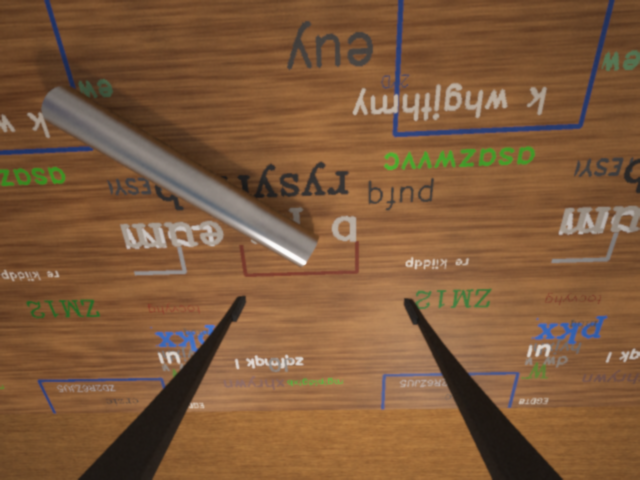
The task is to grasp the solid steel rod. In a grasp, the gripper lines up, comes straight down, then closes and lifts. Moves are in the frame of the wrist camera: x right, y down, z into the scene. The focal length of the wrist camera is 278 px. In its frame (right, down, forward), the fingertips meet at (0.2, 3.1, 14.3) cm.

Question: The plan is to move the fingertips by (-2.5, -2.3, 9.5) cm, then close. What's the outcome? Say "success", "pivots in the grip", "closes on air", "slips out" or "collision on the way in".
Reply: slips out

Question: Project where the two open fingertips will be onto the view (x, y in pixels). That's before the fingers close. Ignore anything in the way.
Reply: (246, 248) and (340, 249)

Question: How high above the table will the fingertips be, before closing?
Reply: 1.2 cm

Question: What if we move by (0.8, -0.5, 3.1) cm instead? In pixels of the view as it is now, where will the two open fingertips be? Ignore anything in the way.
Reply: (271, 279) and (400, 281)

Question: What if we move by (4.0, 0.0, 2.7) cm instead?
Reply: (323, 289) and (456, 291)

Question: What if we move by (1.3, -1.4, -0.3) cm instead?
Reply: (269, 271) and (430, 273)

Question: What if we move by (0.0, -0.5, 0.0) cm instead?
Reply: (246, 289) and (403, 291)
